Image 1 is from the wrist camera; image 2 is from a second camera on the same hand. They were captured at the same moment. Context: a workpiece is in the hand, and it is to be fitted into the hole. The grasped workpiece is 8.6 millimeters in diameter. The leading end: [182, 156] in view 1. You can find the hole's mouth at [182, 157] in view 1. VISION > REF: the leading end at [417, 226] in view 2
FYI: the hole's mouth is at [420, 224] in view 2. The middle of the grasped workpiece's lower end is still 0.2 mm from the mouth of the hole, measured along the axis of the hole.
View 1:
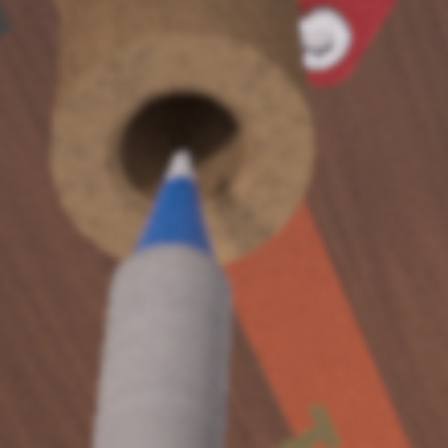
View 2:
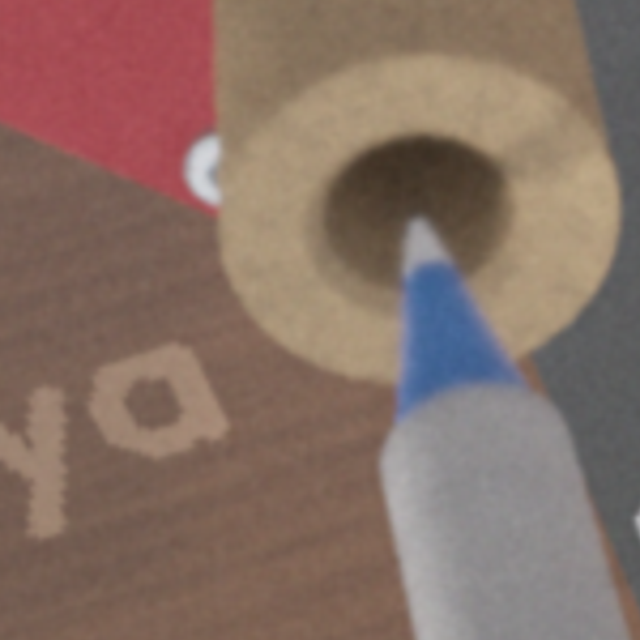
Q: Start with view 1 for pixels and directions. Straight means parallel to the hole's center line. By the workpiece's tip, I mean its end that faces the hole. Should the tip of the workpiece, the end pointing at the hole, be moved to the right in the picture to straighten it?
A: No

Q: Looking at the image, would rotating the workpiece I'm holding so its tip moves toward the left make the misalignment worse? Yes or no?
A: No

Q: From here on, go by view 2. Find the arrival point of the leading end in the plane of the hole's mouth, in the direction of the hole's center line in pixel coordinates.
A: [417, 224]

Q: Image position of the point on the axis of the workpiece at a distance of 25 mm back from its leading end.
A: [510, 594]

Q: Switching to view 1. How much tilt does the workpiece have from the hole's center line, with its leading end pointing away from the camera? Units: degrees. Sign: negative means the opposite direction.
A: -5

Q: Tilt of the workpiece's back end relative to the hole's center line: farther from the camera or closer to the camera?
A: Farther

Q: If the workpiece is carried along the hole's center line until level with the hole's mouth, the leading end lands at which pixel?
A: [182, 155]

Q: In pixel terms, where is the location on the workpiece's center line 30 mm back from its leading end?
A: [160, 423]

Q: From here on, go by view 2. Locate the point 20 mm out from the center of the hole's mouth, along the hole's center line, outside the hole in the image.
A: [454, 491]
